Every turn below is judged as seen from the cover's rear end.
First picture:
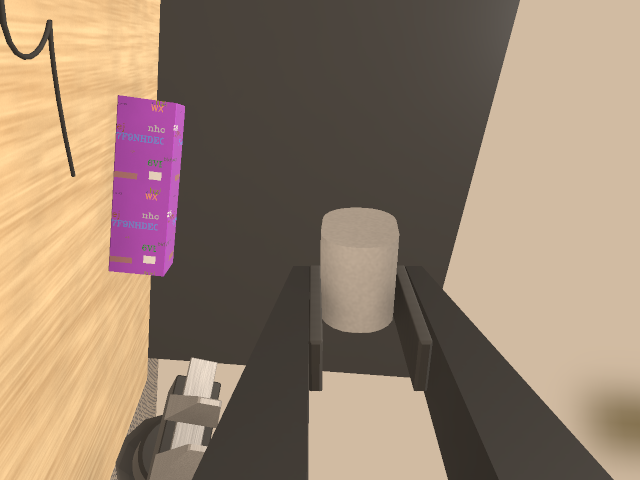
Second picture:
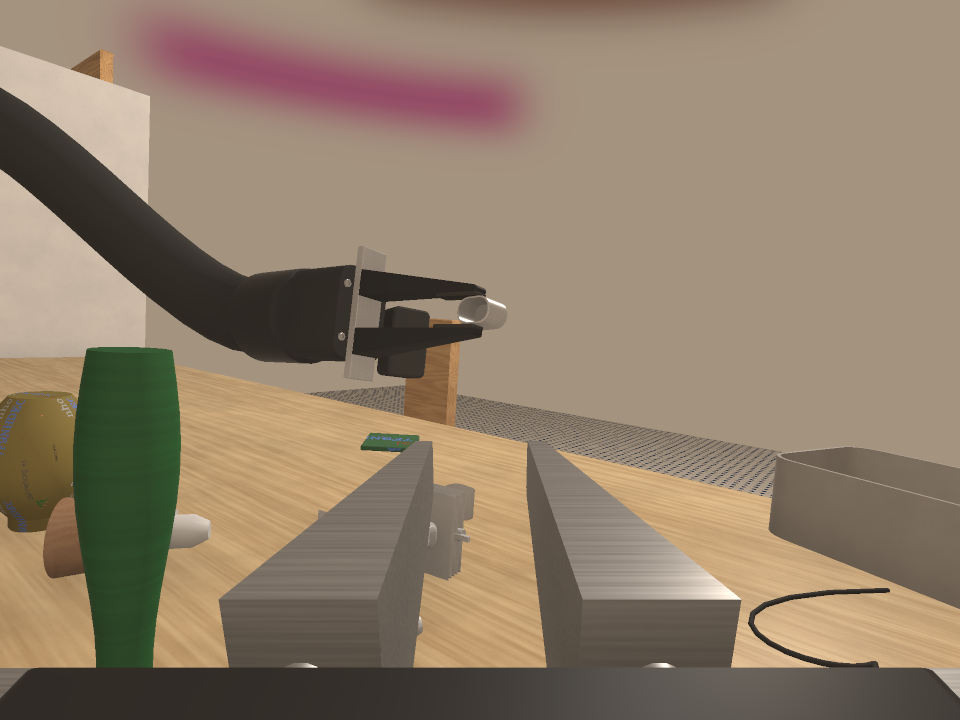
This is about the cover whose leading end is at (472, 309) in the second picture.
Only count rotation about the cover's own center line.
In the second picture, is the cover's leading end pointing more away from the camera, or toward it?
toward
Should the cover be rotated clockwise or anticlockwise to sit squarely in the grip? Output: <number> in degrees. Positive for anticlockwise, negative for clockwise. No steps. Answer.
4
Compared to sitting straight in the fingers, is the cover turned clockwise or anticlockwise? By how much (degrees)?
4 degrees clockwise
